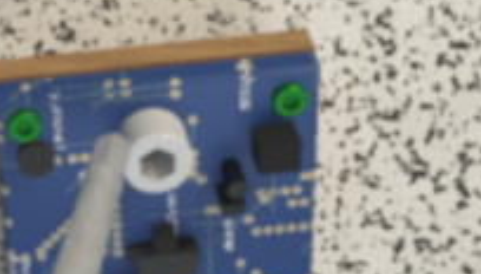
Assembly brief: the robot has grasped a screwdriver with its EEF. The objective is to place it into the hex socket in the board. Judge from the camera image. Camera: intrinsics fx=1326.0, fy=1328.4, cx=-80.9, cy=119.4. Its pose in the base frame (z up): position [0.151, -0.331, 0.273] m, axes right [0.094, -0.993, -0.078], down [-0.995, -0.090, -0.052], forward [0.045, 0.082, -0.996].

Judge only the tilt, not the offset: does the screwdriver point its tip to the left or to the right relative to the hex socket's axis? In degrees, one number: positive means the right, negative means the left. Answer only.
+16
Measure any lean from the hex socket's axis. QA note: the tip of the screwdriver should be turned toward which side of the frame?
Left
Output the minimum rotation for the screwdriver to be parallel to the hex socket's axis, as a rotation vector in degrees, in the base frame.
[13, 2, 9]
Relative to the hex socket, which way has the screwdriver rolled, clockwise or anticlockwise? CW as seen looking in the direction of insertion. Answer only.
clockwise
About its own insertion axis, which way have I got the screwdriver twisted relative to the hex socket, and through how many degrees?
Clockwise, through 7 degrees.
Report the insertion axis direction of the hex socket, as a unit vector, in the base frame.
[0.56, 0.11, -0.82]
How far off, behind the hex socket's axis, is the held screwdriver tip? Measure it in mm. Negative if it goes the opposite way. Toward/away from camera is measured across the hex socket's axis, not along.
-7.2
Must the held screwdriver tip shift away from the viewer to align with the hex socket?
yes
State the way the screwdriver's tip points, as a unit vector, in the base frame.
[0.59, -0.17, -0.79]
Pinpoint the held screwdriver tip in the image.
x=114, y=146
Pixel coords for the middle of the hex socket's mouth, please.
x=157, y=164
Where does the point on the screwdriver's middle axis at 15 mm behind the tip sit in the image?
x=98, y=198
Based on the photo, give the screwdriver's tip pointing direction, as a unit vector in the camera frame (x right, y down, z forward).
[0.28, -0.53, 0.80]
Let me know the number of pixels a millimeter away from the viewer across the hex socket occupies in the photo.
4.8
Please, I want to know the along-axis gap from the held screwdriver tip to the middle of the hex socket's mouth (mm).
2.3
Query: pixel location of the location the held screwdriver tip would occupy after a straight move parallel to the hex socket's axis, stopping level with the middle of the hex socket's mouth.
x=112, y=139
